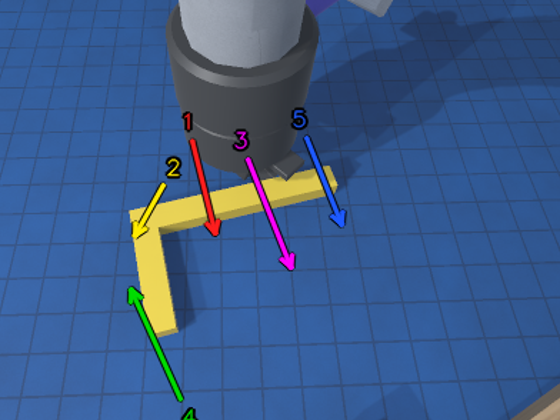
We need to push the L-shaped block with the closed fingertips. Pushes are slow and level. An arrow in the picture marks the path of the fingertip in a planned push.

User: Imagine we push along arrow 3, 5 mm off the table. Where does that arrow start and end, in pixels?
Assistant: From (247, 159) to (291, 267)

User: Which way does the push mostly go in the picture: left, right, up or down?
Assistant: down

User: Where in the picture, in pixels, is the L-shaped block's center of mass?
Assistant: (211, 225)

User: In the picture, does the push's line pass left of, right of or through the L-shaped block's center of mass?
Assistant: Right of it

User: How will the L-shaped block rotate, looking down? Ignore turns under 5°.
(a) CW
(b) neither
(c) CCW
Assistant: a
